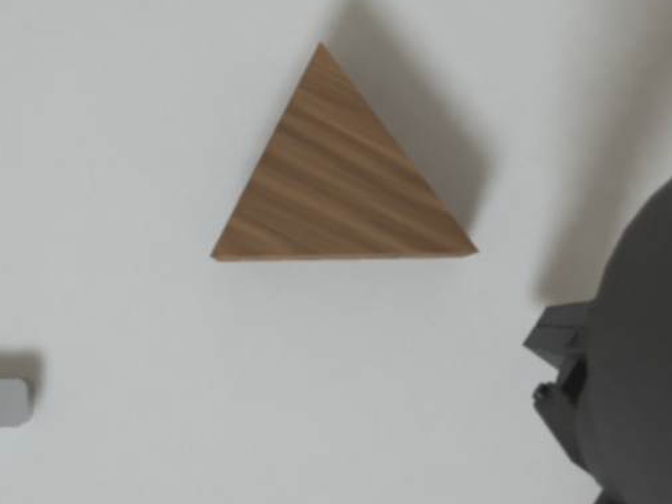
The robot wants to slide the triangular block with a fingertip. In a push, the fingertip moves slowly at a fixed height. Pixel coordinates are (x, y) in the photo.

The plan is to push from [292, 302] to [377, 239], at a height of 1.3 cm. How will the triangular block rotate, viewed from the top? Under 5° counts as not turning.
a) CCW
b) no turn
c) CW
a
